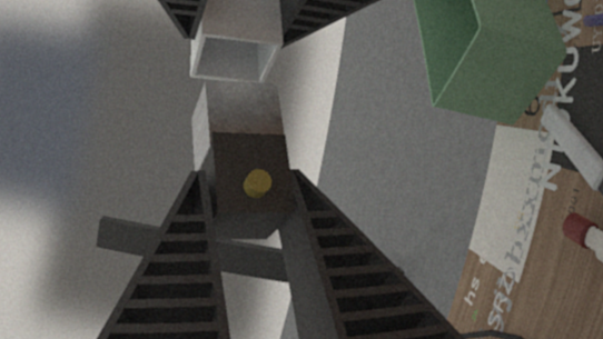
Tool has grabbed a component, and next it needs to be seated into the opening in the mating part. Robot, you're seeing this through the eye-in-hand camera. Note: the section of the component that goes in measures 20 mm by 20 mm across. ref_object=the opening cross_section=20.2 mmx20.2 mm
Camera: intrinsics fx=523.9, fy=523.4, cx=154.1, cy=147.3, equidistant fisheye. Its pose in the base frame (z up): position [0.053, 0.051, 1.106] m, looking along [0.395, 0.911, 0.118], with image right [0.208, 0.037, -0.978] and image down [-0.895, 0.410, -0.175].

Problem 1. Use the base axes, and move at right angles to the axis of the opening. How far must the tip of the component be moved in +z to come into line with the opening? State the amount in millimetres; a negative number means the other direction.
-1

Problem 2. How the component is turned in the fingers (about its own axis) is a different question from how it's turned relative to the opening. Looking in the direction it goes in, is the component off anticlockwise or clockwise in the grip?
clockwise

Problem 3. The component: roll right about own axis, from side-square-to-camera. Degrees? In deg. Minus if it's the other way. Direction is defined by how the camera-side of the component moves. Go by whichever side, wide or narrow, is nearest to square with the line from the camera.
17

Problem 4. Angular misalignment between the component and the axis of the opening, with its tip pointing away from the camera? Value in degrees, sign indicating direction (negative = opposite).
1

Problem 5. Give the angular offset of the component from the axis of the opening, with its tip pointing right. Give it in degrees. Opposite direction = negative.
-5

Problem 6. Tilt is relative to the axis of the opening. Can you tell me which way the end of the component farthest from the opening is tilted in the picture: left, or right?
Right

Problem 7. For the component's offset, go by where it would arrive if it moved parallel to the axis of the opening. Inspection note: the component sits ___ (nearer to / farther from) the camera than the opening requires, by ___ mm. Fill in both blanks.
Nearer to, 1 mm

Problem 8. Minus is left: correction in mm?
1 mm

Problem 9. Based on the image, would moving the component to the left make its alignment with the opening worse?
Yes

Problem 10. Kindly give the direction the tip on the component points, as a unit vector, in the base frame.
[0.97, 0.03, 0.23]

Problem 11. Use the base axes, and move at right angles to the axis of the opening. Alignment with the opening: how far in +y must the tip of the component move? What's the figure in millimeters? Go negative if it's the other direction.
1

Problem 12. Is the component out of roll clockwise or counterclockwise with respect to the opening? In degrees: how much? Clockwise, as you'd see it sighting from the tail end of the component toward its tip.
clockwise, 2°

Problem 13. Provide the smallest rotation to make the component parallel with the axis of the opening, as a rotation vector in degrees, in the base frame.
[0, 5, -2]
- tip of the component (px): x=232, y=99
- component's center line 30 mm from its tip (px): x=242, y=200
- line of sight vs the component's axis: 59°
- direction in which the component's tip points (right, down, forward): [-0.02, -0.90, 0.44]
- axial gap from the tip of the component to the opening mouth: 14 mm
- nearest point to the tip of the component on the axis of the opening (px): x=234, y=101
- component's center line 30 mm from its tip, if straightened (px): x=231, y=201
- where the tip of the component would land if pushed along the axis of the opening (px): x=232, y=59
